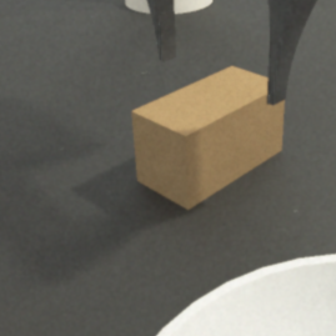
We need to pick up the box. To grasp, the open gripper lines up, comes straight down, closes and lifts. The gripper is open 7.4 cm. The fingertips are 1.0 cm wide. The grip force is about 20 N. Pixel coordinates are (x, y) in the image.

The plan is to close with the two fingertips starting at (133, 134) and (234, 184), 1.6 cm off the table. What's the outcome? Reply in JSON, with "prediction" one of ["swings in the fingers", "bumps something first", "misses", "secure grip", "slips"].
{"prediction": "secure grip"}
